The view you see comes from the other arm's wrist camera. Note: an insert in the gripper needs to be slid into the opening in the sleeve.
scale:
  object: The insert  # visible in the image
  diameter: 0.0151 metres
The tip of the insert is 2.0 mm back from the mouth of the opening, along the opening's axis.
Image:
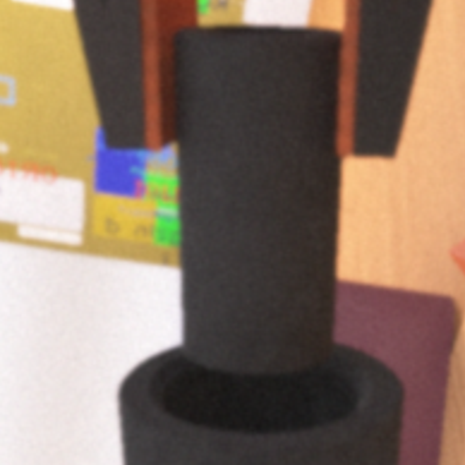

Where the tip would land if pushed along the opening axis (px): (257, 366)
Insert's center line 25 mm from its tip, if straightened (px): (256, 71)
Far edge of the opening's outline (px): (260, 346)
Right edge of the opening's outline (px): (360, 383)
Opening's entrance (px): (260, 384)
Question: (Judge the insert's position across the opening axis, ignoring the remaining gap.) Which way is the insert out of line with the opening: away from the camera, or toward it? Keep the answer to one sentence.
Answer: It is out of line away from the camera.
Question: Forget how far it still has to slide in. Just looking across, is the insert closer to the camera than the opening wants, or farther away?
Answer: farther away
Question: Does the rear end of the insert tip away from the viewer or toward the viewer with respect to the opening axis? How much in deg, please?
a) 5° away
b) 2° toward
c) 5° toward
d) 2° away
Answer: d
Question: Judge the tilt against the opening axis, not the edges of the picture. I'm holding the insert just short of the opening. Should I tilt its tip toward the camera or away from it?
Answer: Away from the camera.
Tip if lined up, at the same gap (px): (260, 364)
